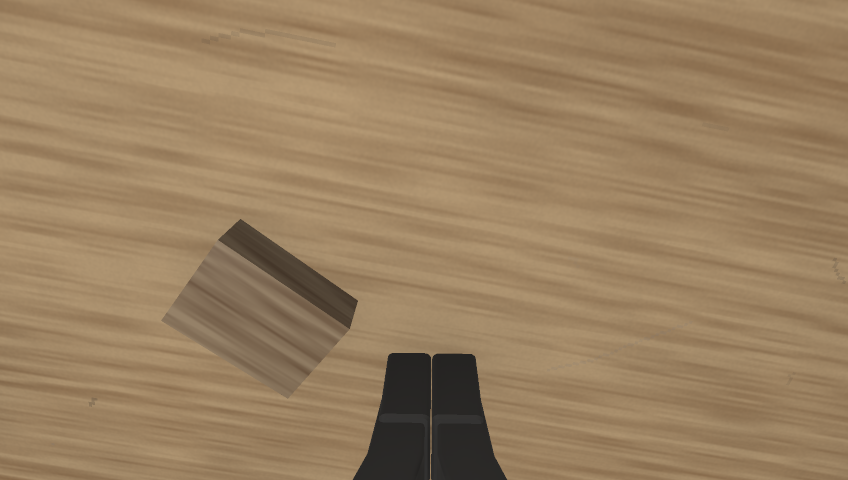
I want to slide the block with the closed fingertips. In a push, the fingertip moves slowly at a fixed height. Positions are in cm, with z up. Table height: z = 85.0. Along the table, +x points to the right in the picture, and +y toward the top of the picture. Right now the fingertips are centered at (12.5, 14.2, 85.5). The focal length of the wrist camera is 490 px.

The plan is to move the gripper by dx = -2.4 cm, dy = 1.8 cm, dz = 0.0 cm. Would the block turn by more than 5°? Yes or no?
Yes

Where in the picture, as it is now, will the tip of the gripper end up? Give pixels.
(314, 311)

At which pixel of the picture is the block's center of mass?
(264, 310)

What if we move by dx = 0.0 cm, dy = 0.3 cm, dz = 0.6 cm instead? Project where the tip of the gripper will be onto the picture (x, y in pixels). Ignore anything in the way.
(431, 390)
